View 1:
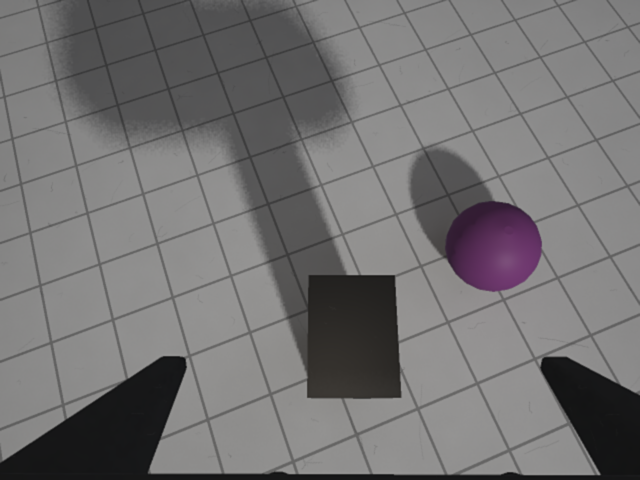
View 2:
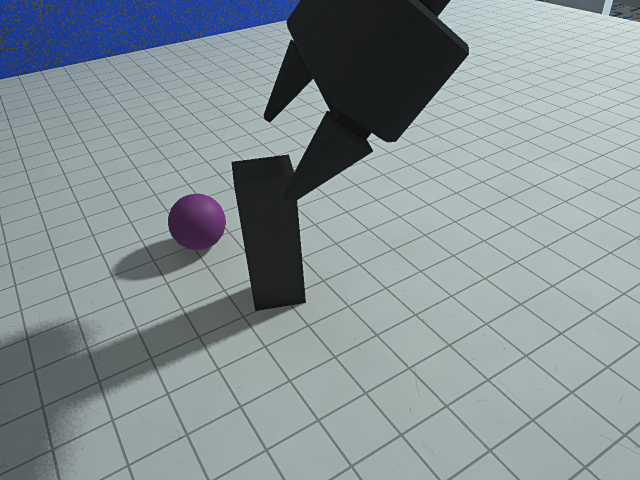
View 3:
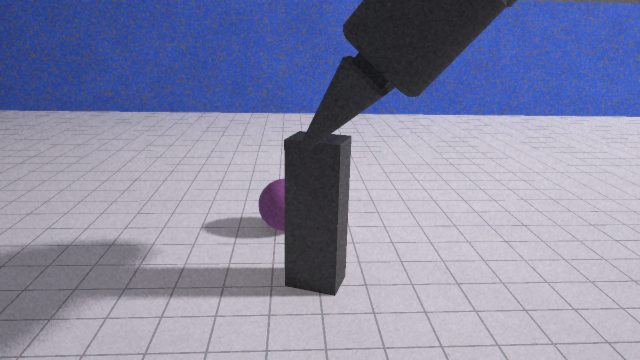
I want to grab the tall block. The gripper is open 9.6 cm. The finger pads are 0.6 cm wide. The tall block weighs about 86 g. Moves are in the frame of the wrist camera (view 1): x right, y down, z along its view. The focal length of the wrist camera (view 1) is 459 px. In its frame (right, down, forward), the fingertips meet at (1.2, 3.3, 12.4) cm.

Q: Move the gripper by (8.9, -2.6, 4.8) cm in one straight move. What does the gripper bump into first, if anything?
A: The tall block
